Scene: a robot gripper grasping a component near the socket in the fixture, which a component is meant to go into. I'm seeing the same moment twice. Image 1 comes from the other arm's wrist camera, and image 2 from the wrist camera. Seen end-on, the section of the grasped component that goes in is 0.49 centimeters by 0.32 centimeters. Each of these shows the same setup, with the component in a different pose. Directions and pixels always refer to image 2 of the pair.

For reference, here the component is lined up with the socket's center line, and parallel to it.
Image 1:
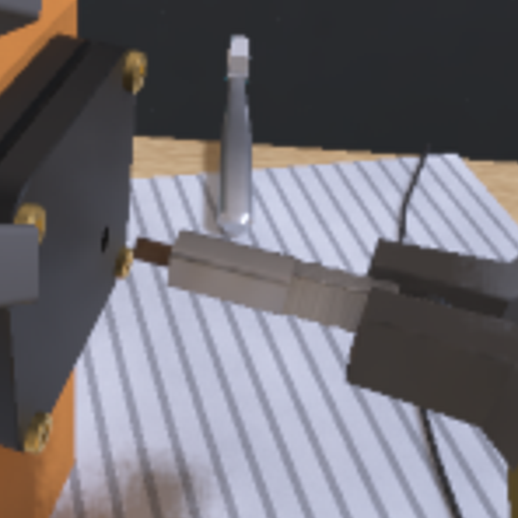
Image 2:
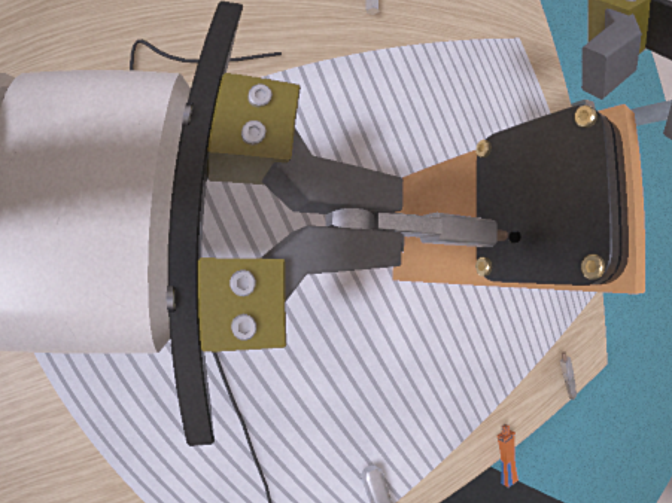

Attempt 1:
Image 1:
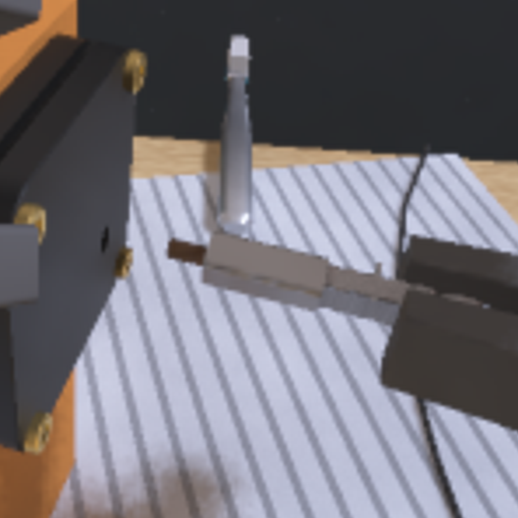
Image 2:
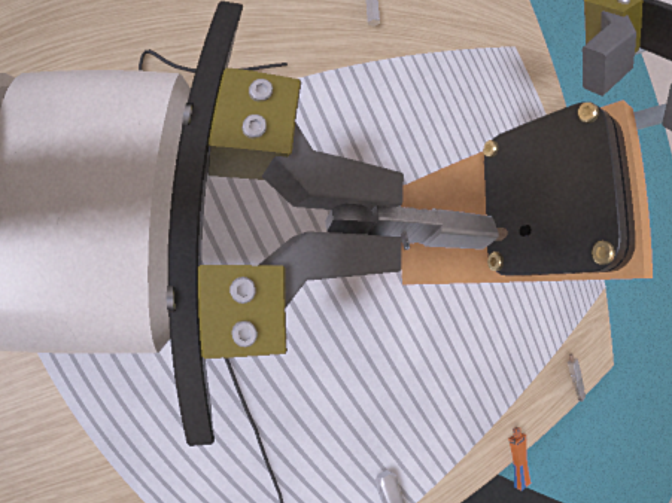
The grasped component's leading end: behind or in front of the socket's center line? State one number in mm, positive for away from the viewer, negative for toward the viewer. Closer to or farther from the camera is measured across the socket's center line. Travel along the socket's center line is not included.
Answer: -0.5
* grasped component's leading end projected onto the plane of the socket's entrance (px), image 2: (525, 237)
